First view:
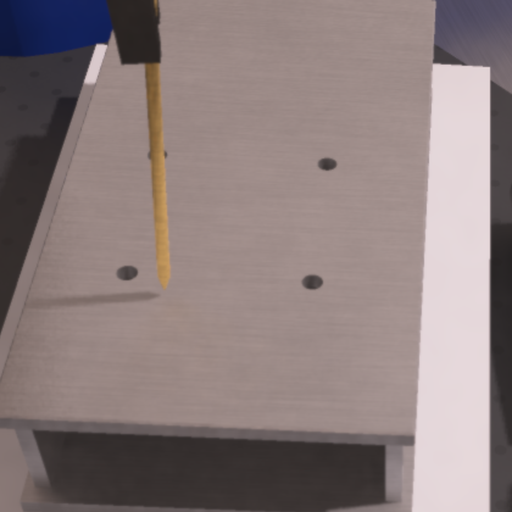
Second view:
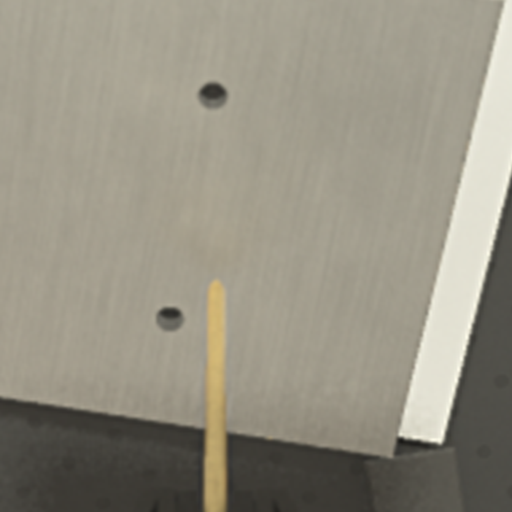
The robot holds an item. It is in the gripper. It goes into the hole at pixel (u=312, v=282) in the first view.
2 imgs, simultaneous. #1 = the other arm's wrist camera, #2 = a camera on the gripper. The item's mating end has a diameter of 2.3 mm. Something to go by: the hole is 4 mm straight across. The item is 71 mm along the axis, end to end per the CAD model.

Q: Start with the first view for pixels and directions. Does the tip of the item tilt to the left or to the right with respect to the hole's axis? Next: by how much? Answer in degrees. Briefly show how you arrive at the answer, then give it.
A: Tip at x=164, y=289
30 mm back along its center line: x=157, y=158
If it were straight, that would be at x=140, y=158
The difference has a component of 16.7 px to the right
At about 6.22 px/mm, that's 16.7 / 6.22 = 2.7 mm
Its back end leans asin(2.7 / 30) = 5° that way, so its tip points to the left
So: Left, 5°
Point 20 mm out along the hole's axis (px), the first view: x=307, y=199
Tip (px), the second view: x=216, y=280
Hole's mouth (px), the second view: x=212, y=95
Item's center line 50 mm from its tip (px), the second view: x=215, y=482
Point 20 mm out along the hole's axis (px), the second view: x=212, y=160
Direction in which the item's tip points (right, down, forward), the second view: [0.00, -0.19, 0.98]
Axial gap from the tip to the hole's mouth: 1.4 mm
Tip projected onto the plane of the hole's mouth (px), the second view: x=216, y=275
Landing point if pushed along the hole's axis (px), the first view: x=165, y=294
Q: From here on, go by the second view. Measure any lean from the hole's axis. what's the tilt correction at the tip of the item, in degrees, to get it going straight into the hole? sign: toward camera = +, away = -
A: +5°
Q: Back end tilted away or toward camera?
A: toward
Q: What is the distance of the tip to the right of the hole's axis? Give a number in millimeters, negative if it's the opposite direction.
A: 0.5
